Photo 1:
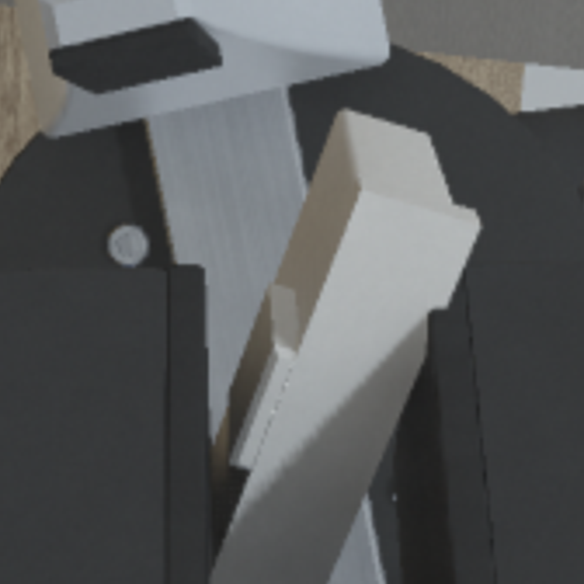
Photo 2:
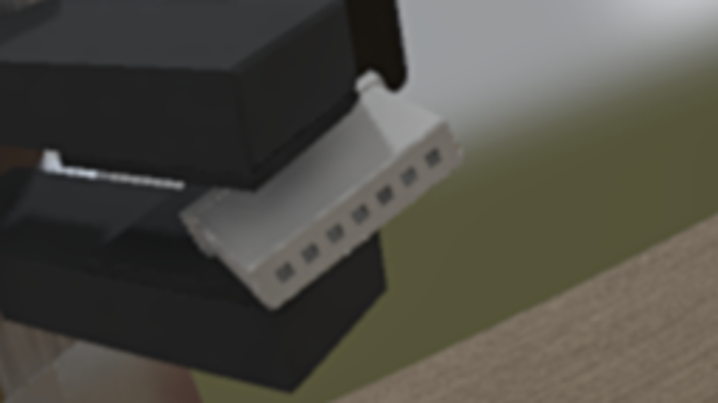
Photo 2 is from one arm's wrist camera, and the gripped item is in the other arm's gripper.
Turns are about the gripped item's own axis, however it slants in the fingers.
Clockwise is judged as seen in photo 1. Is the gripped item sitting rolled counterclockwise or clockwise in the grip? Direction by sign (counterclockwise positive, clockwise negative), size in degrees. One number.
-19
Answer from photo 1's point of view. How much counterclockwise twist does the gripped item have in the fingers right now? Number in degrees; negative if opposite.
-19
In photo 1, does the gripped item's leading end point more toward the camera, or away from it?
Away
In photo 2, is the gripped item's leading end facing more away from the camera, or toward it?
Toward
